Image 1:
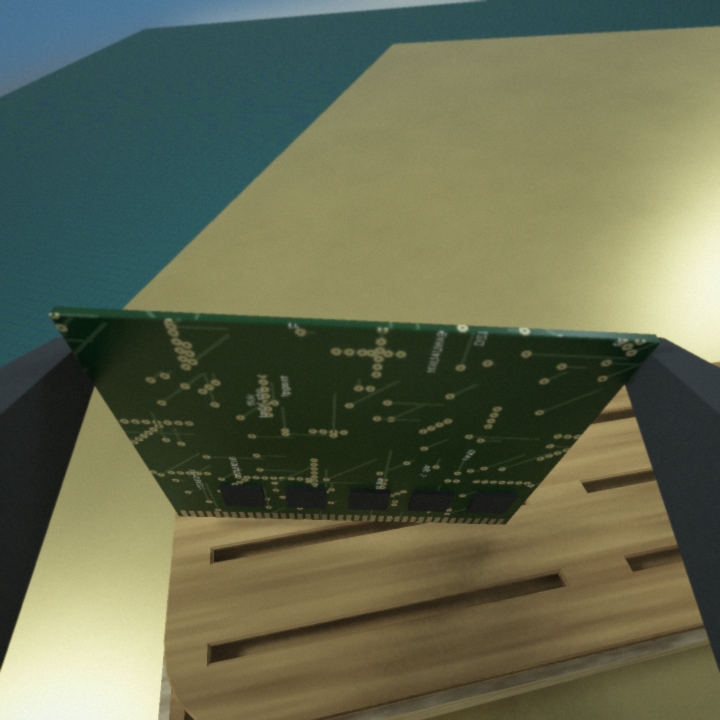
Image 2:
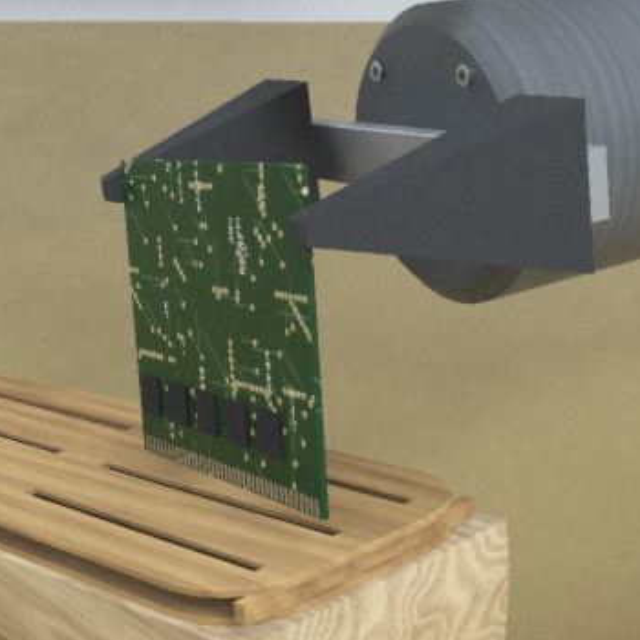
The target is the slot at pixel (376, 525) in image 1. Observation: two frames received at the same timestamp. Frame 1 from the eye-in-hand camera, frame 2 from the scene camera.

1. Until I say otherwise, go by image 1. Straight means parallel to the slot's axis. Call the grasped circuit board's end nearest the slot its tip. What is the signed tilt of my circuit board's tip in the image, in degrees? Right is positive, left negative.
-3°
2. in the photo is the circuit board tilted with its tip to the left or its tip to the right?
left
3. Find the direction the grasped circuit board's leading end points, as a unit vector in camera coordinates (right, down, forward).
[-0.06, 0.64, 0.77]
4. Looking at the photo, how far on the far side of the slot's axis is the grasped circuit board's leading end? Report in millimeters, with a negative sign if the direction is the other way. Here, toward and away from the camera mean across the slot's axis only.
-1
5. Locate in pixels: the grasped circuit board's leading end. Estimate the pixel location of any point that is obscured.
[344, 517]
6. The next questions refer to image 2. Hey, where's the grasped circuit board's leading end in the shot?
[227, 480]
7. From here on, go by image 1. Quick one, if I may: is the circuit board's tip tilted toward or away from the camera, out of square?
Away
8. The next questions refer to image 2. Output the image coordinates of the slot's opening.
[211, 494]
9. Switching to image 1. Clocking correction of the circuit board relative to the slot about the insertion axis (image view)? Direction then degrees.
CCW 11 deg
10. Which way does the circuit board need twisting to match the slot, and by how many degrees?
Counterclockwise, 11°
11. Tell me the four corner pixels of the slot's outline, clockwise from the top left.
[213, 548], [521, 492], [527, 503], [213, 562]
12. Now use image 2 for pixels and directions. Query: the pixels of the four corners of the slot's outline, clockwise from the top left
[98, 464], [109, 461], [343, 529], [331, 534]
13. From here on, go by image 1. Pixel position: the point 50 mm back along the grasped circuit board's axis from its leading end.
[355, 406]
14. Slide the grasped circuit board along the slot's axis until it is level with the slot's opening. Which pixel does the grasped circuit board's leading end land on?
[345, 526]
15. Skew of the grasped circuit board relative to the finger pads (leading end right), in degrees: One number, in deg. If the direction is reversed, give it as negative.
-4
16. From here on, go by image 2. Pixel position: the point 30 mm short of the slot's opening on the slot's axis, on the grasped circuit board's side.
[195, 366]
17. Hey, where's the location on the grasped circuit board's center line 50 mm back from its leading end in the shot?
[211, 255]
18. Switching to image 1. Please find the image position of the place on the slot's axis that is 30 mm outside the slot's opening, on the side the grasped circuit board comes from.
[382, 464]
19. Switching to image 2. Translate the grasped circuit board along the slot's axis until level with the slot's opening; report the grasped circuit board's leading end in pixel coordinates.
[230, 502]
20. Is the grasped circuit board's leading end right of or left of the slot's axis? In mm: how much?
right, 4 mm
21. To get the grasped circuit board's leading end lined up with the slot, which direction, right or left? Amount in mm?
left, 4 mm
